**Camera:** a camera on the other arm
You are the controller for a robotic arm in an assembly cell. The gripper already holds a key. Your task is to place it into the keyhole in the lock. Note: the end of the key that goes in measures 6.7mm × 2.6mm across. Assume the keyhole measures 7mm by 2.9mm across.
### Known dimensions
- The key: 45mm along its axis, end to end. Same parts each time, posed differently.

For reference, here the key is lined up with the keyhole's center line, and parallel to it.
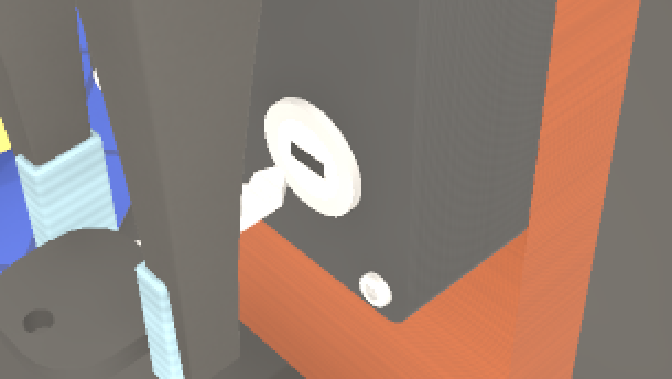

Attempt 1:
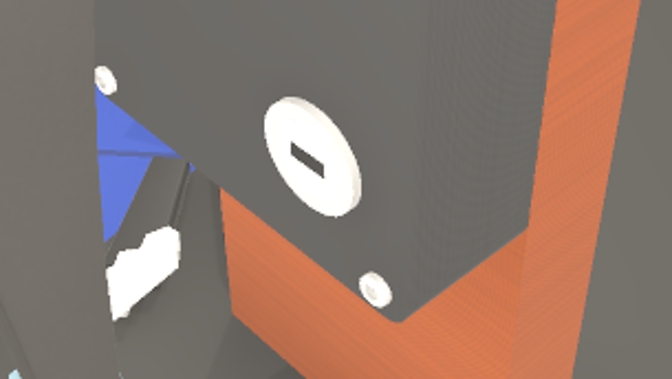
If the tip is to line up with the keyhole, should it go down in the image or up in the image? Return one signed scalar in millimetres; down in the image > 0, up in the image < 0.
1.0
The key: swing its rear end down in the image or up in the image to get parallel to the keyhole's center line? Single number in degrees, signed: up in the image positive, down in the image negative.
6.0
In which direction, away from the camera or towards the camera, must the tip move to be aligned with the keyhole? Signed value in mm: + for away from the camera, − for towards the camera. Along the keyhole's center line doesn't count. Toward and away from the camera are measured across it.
1.1

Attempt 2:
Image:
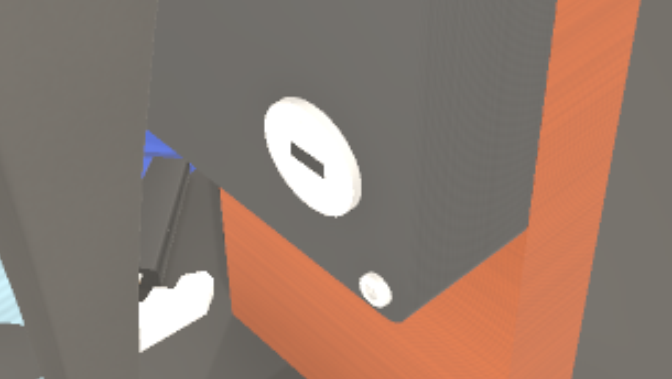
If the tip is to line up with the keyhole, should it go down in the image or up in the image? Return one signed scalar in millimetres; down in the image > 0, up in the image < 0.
-6.7
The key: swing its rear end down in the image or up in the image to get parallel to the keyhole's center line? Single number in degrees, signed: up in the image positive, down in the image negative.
-3.6

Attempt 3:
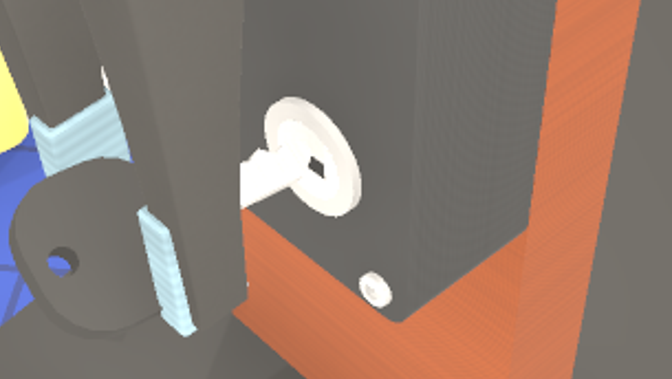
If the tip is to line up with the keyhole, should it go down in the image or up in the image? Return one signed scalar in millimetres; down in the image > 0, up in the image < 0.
1.3
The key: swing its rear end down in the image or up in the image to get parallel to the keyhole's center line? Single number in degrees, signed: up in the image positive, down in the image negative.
-5.8
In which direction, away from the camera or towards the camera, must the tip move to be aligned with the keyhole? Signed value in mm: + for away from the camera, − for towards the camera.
1.5
